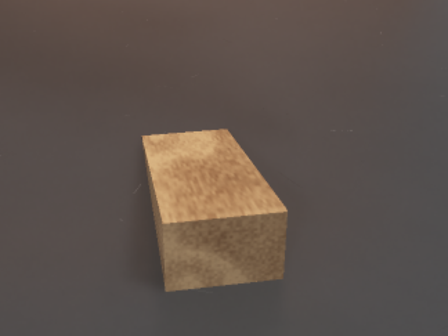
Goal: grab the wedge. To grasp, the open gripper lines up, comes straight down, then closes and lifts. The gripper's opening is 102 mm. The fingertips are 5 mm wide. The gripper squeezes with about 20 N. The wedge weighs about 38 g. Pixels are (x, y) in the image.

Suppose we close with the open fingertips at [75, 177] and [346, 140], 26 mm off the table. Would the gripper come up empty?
Yes
